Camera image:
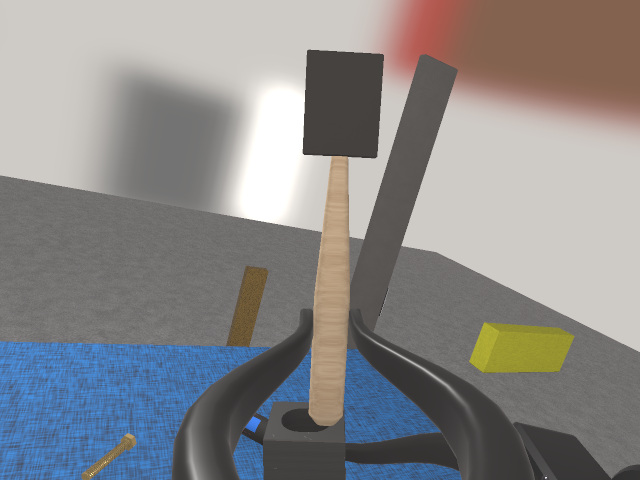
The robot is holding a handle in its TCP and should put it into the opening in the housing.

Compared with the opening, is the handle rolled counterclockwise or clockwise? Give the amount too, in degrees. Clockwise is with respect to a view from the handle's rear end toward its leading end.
3° counterclockwise
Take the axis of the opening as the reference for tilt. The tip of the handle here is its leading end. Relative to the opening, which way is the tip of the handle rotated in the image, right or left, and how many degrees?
Left, 2 degrees
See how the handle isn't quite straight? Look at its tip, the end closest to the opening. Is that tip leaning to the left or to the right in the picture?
Left
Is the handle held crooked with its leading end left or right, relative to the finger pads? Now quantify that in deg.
2° left
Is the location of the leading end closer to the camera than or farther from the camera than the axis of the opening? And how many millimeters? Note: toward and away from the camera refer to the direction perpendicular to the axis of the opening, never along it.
4.0 mm closer
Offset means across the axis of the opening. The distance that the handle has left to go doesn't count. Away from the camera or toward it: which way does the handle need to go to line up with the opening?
away
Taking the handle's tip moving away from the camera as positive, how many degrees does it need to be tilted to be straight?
2°
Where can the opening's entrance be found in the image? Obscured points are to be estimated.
(306, 419)
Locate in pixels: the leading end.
(325, 421)
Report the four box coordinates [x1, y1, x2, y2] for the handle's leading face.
[315, 417, 335, 425]
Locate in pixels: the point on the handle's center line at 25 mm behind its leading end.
(328, 368)
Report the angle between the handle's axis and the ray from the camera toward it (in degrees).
59
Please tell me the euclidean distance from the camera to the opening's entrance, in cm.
20.3 cm
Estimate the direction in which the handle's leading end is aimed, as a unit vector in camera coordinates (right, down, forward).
[-0.05, 0.99, 0.13]
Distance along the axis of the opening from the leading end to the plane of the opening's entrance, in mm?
1.6 mm
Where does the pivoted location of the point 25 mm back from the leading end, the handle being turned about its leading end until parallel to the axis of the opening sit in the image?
(325, 368)
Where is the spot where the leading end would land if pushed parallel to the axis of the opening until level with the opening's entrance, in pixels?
(325, 425)
